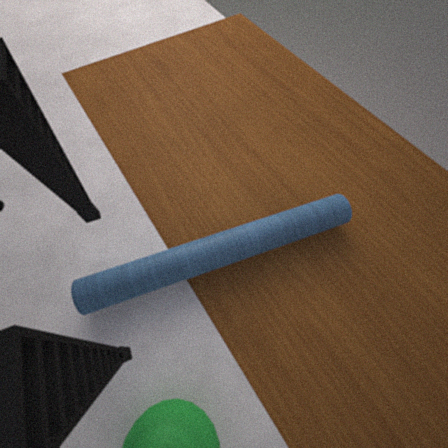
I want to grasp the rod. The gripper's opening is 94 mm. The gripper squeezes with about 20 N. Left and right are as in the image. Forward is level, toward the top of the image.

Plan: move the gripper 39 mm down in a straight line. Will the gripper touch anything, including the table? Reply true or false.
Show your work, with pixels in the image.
Path of the gripper's tip: (106, 278) to (125, 291)
Height above the table: 32 mm to -7 mm
After 32 mm, a finger hits the table at (131, 363).
Answer: true
